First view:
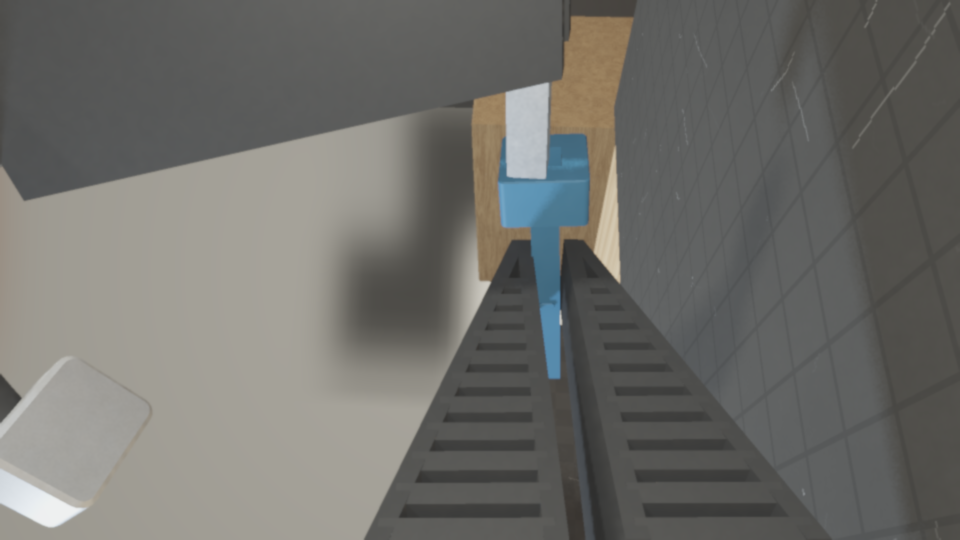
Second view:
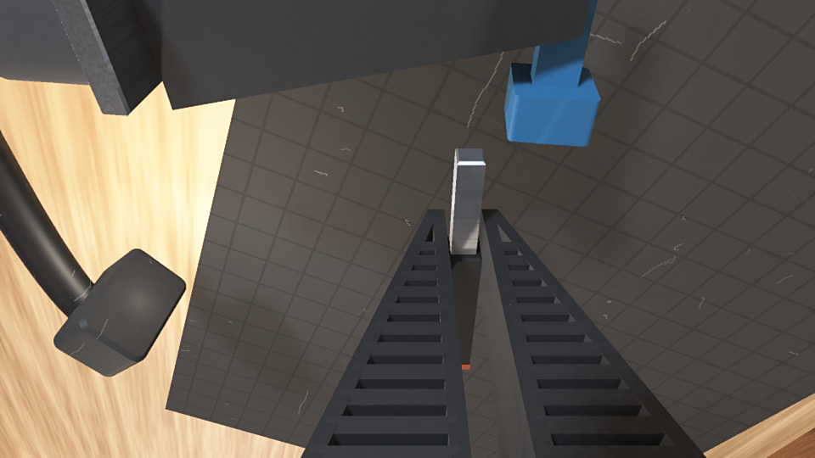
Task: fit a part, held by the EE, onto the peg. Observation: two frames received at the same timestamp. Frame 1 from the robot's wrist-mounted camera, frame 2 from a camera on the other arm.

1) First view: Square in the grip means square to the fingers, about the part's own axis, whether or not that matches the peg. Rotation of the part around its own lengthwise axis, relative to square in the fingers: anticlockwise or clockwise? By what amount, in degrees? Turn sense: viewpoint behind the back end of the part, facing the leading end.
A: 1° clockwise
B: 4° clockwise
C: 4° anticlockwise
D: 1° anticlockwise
C
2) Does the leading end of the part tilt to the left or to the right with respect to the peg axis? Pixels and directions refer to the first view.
left
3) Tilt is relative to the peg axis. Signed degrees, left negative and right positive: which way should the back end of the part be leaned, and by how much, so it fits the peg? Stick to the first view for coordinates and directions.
-2°
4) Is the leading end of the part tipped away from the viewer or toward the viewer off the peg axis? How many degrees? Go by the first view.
toward, 2°
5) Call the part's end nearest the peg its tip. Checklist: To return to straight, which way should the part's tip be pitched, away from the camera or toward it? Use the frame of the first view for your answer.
The tip should be pitched 2° away from the camera.
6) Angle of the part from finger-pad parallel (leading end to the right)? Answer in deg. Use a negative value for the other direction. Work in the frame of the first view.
-4
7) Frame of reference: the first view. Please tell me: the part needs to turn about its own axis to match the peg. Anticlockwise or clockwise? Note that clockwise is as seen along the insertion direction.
anticlockwise
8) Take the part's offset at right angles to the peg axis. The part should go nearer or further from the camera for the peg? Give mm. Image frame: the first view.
Nearer, 17.1 mm.
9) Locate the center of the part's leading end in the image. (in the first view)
[543, 156]
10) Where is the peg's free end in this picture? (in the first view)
[528, 169]
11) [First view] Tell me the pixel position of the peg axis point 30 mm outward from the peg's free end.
[527, 290]
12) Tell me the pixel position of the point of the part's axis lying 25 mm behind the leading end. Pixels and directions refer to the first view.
[545, 247]
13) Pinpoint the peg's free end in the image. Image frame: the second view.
[470, 154]
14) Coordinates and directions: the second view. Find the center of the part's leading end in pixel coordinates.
[544, 125]
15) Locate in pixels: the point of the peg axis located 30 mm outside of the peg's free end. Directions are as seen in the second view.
[480, 36]
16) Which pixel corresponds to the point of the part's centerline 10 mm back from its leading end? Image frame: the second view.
[552, 86]
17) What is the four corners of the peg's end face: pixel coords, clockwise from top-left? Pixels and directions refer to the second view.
[457, 148], [481, 148], [483, 161], [459, 161]
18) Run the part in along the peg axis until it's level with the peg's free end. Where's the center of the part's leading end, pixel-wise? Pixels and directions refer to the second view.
[539, 151]
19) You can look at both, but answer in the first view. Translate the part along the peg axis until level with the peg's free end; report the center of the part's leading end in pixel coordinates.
[544, 124]
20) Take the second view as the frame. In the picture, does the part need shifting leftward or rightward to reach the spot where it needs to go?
It needs shifting leftward.
